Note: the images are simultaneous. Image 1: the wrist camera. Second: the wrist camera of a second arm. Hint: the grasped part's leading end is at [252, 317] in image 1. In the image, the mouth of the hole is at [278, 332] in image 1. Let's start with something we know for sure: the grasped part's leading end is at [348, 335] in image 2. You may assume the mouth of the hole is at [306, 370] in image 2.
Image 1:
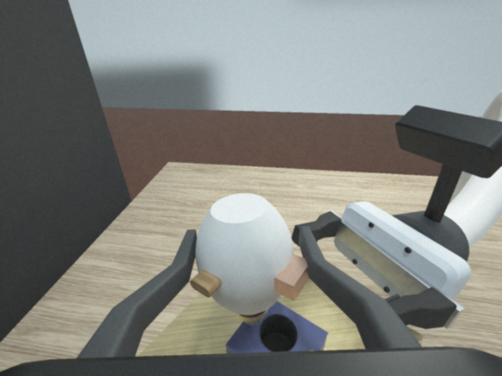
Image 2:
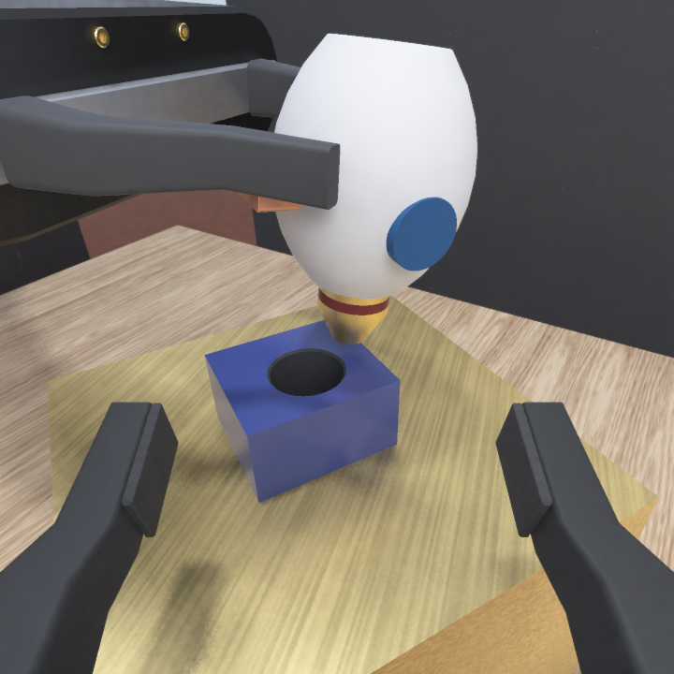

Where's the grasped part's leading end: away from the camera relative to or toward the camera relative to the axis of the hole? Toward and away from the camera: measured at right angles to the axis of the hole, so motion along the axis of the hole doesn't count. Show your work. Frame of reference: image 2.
Image 2: bottom at [348, 335], hole at [306, 370]
Image 1: bottom at [252, 317], hole at [278, 332]
Let g be the gap along the axis, d the offset away from image 2's camera, and s the offset to the right in image 2
s ≈ 14.7 mm
In image 2 it looks 11.0 mm out along the axis: 0.8 g + 0.6 d - 0.03 s = 11.0
In image 1 it looks 6.4 mm out along the axis: 0.47 g - 0.56 d + 0.68 s = 6.4
Solving: g = 5.8 mm, d = 11.3 mm
Final answer: Away
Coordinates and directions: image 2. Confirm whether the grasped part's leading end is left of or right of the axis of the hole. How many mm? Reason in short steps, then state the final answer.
Bottom at [348, 335], hole at [306, 370]
Gap along the axis ≈ 5.8 mm
Pushed straight in, it lands at [348, 349]
Its miss has a component of 42.8 px right
Scale that way ≈ 2.92 px/mm
Offset = 42.8 / 2.92 = 14.7 mm
Final answer: Right, 14.7 mm
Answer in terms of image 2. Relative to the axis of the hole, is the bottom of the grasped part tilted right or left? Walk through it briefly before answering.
Bottom at [348, 335]
50 mm back along its center line: [368, 191]
If it were straight, that would be at [345, 191]
The difference has a component of 23.6 px right
At about 3.42 px/mm, that's 23.6 / 3.42 = 6.9 mm
Its upper end leans asin(6.9 / 50) = 8° that way, so its bottom points left
Final answer: Left
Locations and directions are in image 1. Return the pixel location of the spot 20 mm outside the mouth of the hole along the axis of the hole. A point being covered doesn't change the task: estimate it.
[279, 315]
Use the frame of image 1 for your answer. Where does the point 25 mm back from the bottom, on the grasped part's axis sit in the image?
[249, 290]
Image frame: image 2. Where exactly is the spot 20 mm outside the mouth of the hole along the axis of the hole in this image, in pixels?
[302, 319]
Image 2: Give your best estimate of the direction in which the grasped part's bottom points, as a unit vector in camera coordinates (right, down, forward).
[-0.11, 0.84, 0.53]
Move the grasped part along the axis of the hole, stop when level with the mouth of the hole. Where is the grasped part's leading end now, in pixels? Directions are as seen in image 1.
[252, 322]
